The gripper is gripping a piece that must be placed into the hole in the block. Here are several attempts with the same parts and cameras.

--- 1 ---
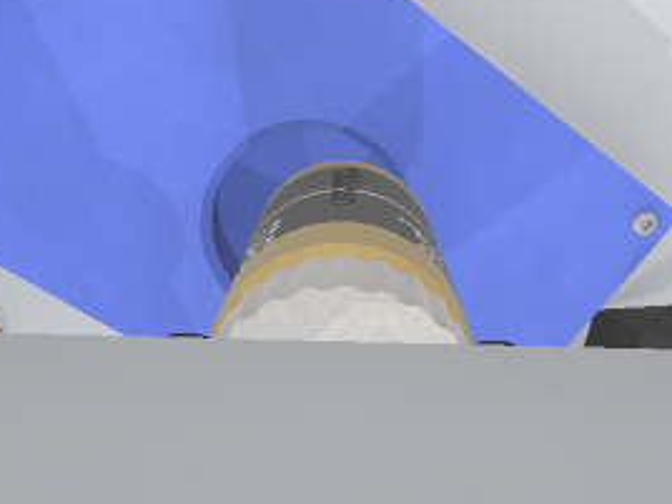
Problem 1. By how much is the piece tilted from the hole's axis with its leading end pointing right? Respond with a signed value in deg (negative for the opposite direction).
+3
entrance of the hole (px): [309, 231]
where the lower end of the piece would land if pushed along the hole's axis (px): [341, 231]
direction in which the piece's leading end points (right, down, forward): [-0.01, -0.41, 0.91]
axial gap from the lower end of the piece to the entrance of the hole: 10 mm

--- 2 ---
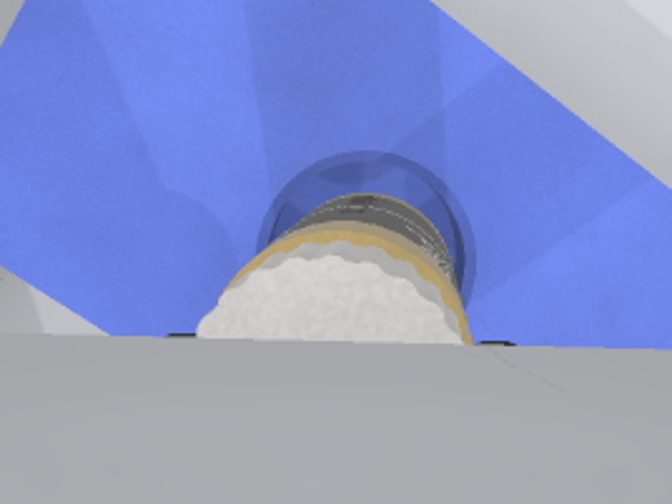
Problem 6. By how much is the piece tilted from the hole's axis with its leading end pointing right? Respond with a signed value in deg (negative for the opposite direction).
+4
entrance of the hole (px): [366, 265]
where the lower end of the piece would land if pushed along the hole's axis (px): [366, 277]
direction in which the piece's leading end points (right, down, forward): [0.06, -0.31, 0.95]
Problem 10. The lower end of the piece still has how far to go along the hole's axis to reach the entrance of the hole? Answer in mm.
Unclear when looking along the axis: probably 0 to 15 mm. A side view would settle it.

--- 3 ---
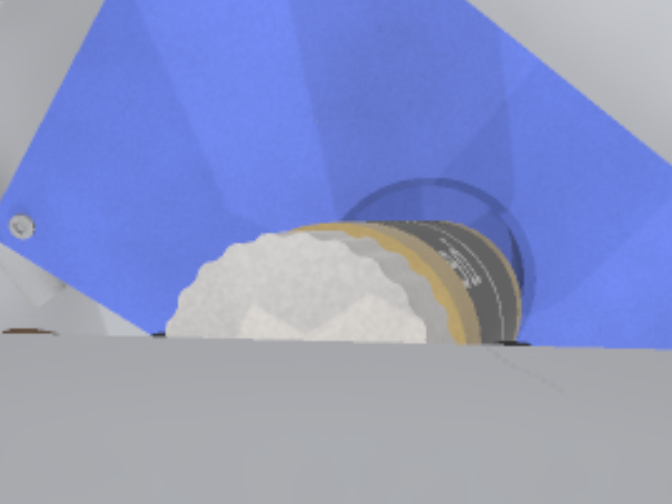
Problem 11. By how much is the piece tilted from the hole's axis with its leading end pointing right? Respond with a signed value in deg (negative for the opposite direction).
+12
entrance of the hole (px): [426, 287]
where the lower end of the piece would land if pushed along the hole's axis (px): [433, 297]
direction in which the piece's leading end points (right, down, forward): [0.27, -0.21, 0.94]
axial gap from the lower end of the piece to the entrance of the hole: 6 mm

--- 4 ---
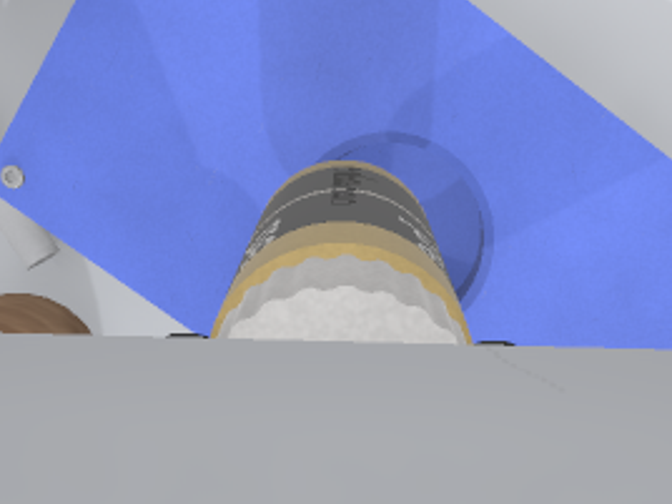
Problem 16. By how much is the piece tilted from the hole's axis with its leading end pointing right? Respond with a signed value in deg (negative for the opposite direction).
-6
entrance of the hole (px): [387, 242]
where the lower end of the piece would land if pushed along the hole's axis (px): [351, 238]
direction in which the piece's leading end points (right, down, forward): [-0.01, -0.41, 0.91]
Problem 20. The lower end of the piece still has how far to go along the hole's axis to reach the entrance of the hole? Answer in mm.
Unclear when looking along the axis: probably 8 to 27 mm. A side view would settle it.

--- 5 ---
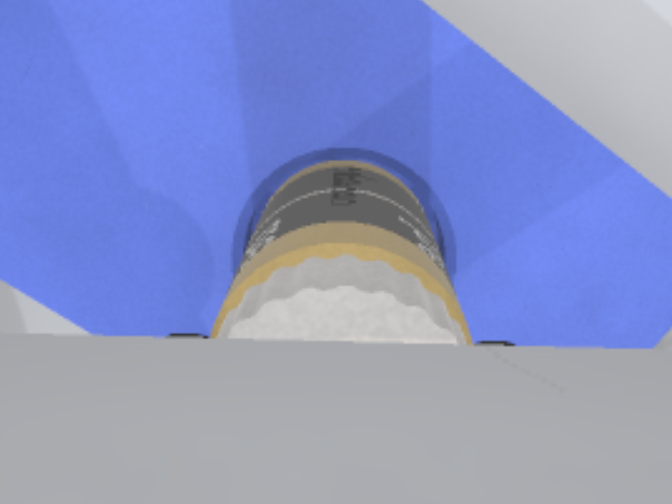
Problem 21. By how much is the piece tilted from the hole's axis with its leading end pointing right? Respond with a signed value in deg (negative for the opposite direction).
0
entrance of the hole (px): [344, 263]
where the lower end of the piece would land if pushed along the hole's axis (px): [344, 247]
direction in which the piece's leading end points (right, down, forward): [-0.01, -0.41, 0.91]
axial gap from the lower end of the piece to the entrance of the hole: 0 mm
